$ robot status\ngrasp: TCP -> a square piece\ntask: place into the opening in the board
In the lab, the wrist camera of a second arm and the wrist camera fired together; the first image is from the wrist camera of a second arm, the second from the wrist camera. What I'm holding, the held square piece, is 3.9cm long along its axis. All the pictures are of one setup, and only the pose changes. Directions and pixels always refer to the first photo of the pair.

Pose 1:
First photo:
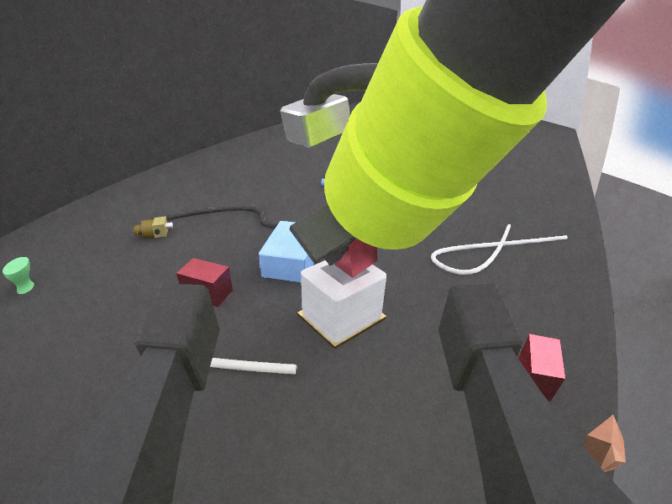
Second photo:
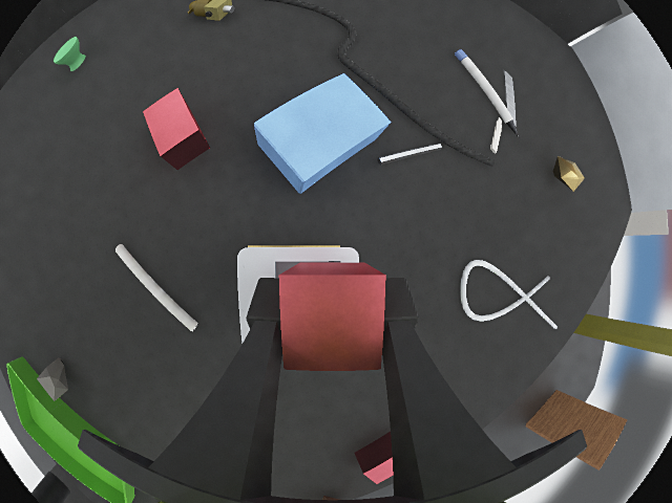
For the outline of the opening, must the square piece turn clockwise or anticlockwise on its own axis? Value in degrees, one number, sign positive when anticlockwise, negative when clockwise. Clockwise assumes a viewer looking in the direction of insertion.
0
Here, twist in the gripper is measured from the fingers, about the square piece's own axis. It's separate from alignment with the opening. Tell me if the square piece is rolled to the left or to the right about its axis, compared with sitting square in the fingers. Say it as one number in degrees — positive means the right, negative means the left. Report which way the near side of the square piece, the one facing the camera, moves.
0
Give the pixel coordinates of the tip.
(353, 261)
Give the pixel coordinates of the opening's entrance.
(345, 270)
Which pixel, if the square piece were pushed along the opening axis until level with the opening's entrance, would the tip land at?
(353, 265)

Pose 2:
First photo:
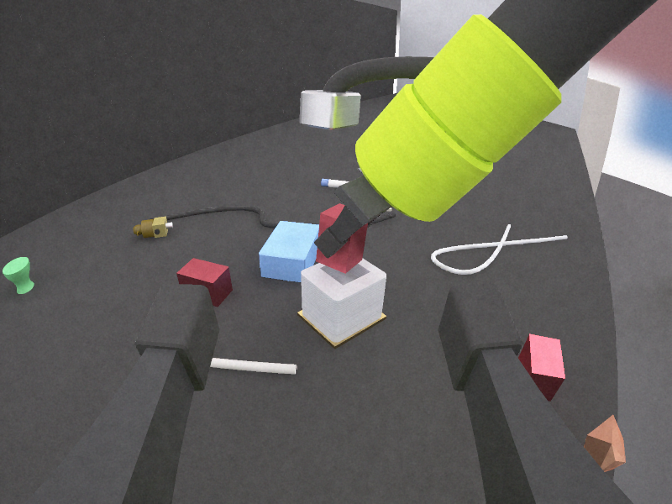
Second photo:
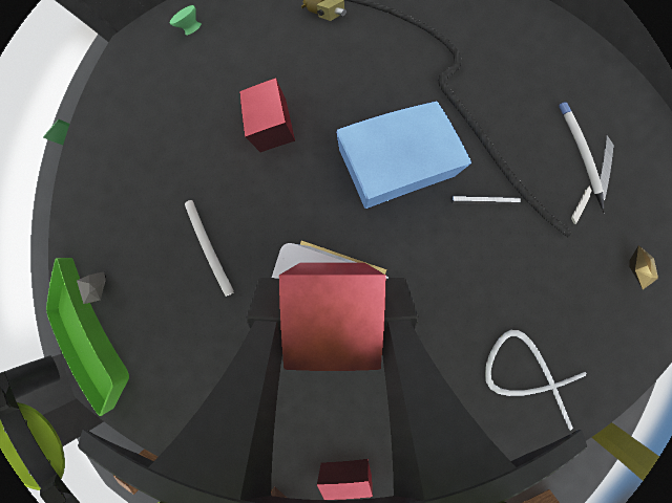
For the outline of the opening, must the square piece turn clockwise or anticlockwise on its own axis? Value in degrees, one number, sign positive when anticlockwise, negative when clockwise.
-19
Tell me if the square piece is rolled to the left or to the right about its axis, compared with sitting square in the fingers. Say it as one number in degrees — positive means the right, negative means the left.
0
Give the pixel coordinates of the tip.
(339, 260)
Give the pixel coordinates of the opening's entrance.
(345, 270)
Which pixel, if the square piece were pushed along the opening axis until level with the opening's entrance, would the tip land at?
(339, 267)
